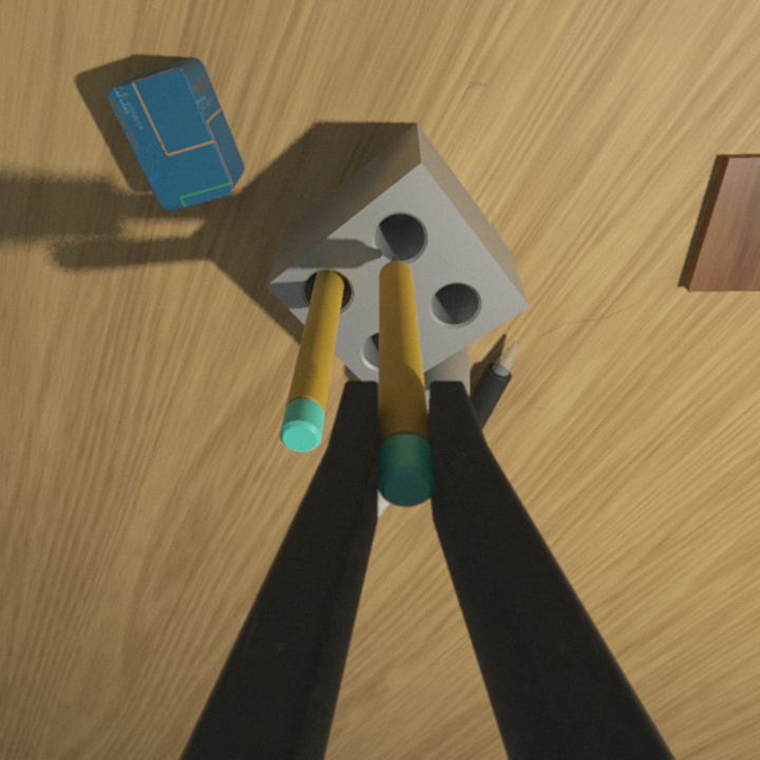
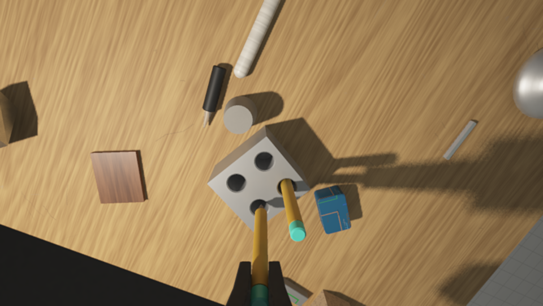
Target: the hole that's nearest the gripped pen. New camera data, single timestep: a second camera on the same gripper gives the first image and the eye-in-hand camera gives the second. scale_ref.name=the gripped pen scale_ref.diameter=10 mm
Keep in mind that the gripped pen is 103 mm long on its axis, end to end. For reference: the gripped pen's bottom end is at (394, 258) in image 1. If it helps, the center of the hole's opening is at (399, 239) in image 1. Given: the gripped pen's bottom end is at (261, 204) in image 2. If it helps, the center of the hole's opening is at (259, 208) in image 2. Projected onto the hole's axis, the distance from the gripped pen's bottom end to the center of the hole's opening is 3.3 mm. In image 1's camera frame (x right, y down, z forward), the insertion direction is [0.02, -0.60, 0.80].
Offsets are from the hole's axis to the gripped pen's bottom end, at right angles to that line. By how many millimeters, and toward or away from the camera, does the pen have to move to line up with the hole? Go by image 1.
5.0 mm toward the camera.

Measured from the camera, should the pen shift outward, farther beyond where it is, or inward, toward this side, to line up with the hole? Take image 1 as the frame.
Inward

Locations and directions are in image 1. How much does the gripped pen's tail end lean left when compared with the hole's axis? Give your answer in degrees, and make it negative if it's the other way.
-1

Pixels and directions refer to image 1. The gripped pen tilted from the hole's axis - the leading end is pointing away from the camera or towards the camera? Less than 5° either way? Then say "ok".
ok

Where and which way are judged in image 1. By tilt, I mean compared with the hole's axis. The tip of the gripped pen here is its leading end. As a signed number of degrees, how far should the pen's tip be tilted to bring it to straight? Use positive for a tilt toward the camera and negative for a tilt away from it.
+3°

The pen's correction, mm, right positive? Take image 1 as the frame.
1.5 mm

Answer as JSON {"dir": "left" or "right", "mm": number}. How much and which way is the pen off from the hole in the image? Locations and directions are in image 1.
{"dir": "left", "mm": 1.5}
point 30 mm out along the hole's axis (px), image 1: (400, 283)
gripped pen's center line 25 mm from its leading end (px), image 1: (396, 292)
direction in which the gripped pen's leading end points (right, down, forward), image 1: [0.00, -0.56, 0.83]
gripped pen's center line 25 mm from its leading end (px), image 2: (260, 221)
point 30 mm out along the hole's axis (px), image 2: (259, 226)
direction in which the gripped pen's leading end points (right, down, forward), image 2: [-0.02, -0.34, 0.94]
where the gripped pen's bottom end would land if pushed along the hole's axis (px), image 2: (261, 202)
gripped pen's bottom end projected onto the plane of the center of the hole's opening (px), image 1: (394, 253)
